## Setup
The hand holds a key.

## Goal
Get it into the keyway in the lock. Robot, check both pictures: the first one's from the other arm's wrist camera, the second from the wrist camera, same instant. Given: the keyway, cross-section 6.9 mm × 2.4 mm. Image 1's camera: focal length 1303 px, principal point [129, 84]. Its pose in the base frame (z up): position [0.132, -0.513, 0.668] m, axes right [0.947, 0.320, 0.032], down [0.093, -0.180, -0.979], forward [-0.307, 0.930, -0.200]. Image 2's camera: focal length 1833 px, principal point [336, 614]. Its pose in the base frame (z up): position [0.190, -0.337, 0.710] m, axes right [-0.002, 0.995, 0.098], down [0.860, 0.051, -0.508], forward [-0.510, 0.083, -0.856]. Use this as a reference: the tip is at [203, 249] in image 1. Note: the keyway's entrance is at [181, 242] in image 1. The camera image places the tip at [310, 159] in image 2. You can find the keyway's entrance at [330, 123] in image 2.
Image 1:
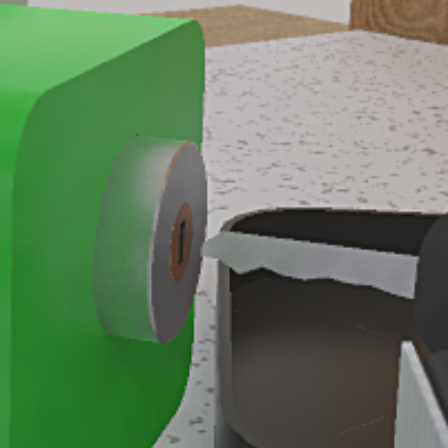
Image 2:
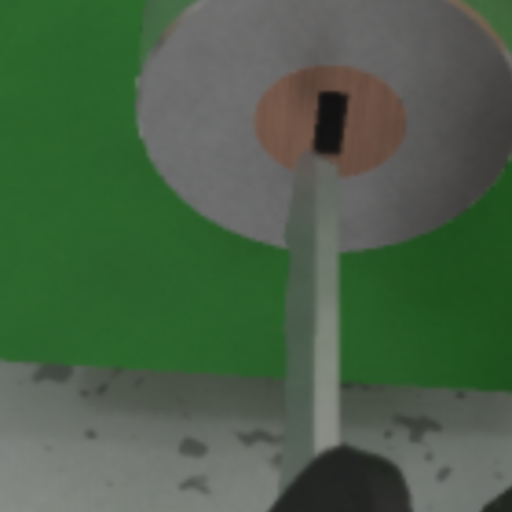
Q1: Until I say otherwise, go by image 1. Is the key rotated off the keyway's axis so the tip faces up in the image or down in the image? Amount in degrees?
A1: 0°
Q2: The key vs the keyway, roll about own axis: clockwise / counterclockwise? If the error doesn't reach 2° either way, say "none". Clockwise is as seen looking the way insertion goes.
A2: clockwise
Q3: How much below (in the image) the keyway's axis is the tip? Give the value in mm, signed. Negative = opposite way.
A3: 0.7
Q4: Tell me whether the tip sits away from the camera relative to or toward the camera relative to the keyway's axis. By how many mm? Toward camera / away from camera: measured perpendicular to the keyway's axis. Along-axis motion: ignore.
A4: toward, 1.4 mm
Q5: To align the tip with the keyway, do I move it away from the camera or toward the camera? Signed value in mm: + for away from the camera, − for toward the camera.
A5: 1.4
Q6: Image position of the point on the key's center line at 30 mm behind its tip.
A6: [401, 276]
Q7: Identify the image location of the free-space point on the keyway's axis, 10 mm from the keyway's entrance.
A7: [244, 250]
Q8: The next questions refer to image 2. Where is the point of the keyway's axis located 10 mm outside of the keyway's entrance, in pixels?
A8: [329, 216]
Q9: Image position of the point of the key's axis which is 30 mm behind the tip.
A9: [306, 467]
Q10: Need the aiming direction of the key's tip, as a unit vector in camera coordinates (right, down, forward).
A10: [0.00, -0.86, 0.51]
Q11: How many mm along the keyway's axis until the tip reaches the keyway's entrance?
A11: 3.9 mm
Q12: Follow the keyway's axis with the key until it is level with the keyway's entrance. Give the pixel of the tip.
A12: [310, 123]
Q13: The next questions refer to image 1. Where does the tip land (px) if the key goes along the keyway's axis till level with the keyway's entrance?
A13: [178, 246]
